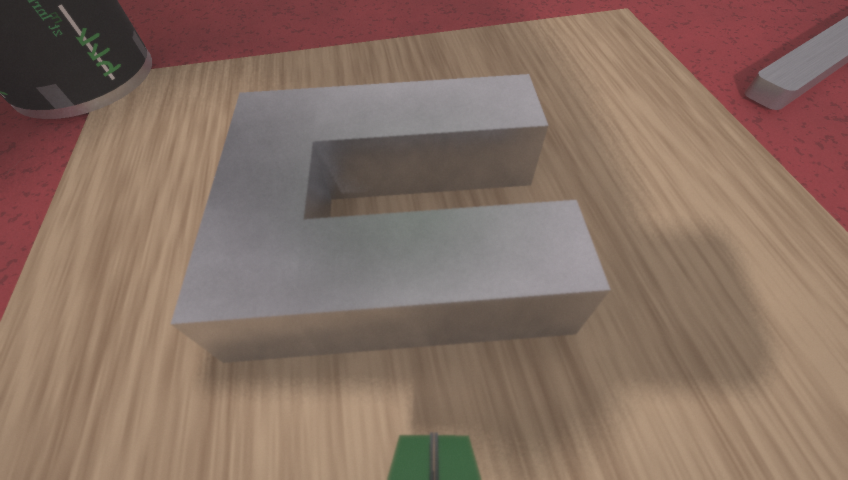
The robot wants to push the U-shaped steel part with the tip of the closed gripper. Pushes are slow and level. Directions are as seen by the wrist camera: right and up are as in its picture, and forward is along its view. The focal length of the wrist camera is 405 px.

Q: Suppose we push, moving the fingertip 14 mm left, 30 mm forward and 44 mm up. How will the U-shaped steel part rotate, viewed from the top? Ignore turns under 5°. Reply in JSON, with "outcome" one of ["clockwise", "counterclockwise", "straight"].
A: {"outcome": "straight"}

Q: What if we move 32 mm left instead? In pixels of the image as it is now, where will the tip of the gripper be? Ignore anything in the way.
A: (290, 456)

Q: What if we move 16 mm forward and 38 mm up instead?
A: (432, 279)
